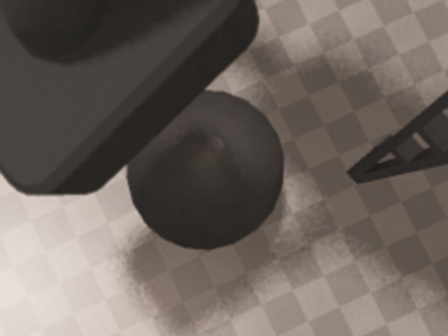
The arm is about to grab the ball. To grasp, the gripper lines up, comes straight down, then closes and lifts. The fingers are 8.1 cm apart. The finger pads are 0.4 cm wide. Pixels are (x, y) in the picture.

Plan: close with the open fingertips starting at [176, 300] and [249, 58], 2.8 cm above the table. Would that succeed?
Yes.
